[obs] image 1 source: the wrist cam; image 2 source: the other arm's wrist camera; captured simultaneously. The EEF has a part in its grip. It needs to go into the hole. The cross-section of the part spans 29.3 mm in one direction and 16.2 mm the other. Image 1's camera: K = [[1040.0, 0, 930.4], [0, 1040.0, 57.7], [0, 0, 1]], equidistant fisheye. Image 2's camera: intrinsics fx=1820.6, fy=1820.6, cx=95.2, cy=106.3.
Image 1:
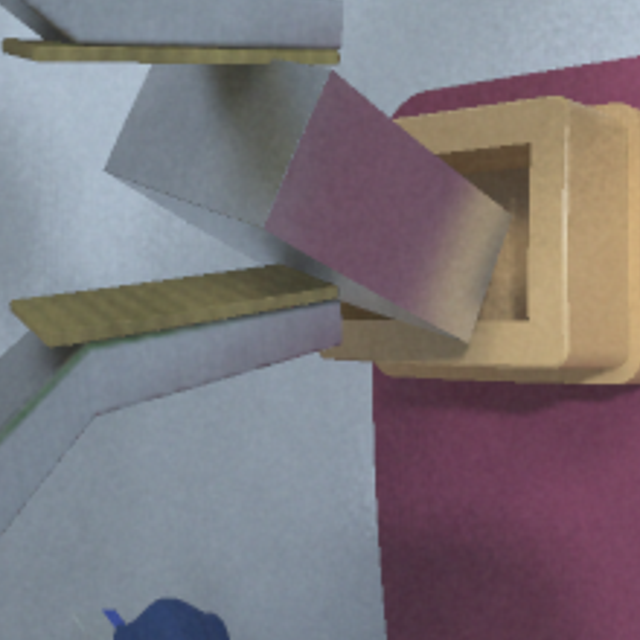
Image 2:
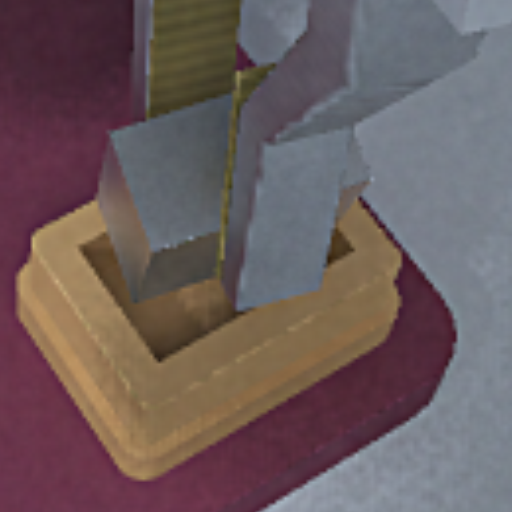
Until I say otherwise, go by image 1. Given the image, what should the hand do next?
Tilt the part's back end 15° toward the bottom of the picture and 6° away from the viewer, pivoting on its leading end. Twist it 12° anticlockwise, as seen from its back end. Move the part 2.6 mm toward the top of the picture. Then slide it straight in.
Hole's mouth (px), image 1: (426, 236)
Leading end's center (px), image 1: (401, 253)
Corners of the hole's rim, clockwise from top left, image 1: (344, 164), (530, 142), (528, 320), (338, 319)
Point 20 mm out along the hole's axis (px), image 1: (310, 214)
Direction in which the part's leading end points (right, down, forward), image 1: [0.16, 0.49, 0.86]
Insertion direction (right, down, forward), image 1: [0.29, 0.25, 0.92]
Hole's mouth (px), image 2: (216, 248)
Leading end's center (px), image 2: (210, 219)
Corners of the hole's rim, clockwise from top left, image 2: (77, 247), (270, 142), (355, 250), (158, 363)
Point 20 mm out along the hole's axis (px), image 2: (229, 179)
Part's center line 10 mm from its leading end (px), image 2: (217, 203)
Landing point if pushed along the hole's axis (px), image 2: (207, 234)
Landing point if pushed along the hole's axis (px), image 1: (425, 257)
